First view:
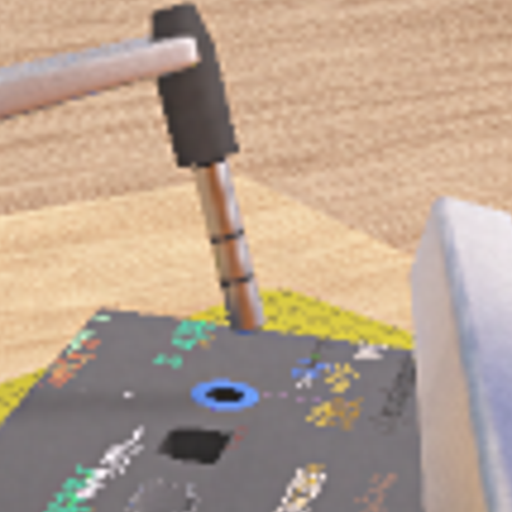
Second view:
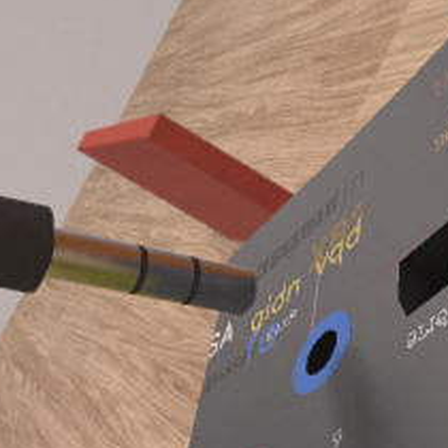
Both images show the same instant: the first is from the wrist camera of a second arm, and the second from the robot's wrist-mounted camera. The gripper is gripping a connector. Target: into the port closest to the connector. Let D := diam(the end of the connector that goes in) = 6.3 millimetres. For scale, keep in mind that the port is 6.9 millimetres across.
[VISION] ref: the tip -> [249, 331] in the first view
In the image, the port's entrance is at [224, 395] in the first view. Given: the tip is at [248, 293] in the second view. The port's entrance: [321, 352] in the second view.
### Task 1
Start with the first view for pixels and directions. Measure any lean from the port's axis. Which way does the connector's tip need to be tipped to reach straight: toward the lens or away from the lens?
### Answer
Away from the lens, by 9°.

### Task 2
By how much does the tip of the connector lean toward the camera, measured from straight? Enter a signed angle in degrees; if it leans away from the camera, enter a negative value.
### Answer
9°

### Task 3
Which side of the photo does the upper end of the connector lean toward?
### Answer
The left.
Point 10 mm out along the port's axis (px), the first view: [227, 341]
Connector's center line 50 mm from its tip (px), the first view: [178, 35]
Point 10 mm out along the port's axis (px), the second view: [262, 317]
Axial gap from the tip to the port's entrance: 12.1 mm
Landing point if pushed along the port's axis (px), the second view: [319, 334]
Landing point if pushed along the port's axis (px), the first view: [246, 395]

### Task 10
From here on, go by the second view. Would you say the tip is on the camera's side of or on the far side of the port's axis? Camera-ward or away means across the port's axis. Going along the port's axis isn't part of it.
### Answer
Far side

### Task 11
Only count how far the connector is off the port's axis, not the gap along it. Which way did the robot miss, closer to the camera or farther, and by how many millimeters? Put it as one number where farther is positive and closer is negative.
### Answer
+3.4 mm
